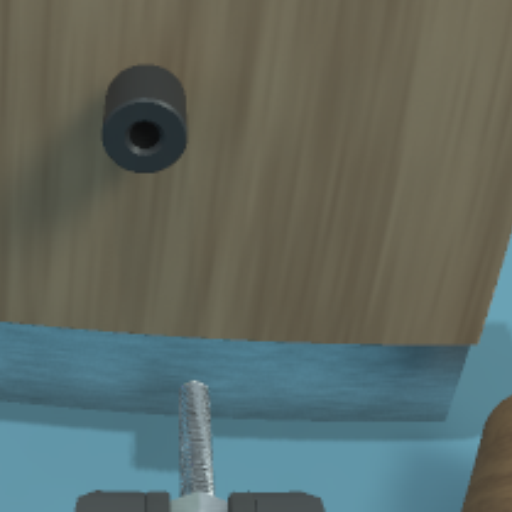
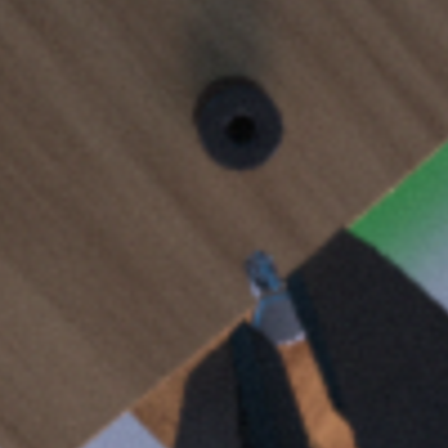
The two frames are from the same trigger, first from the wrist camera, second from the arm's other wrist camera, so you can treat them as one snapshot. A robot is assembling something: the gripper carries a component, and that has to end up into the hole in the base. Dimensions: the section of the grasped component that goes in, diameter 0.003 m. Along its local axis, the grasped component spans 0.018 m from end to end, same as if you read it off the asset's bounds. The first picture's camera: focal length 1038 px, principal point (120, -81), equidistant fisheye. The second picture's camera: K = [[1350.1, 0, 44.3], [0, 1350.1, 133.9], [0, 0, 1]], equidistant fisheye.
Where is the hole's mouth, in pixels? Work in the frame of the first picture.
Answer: (144, 137)
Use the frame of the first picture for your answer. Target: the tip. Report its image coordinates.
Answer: (194, 392)
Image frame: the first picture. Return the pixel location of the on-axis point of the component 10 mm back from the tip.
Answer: (196, 465)
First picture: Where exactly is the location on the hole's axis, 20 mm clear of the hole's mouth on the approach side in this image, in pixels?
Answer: (142, 213)
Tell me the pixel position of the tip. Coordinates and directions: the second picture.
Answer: (258, 264)
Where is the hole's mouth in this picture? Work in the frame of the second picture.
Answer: (241, 130)
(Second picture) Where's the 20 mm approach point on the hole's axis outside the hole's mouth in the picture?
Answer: (258, 160)
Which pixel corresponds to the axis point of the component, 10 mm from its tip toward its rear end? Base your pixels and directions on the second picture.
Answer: (270, 294)
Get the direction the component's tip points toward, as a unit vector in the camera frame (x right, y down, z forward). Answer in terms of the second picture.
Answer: [0.04, -0.19, 0.98]
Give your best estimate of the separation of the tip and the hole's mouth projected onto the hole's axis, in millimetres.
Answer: 52.6
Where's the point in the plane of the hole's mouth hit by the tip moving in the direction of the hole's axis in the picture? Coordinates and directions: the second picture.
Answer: (214, 157)
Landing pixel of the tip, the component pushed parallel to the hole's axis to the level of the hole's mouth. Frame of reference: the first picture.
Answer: (183, 138)
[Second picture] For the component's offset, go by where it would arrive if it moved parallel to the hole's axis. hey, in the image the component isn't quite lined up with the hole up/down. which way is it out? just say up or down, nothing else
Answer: down
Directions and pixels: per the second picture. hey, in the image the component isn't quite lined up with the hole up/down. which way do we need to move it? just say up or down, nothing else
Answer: up
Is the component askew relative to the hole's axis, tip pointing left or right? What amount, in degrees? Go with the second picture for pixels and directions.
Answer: 0°
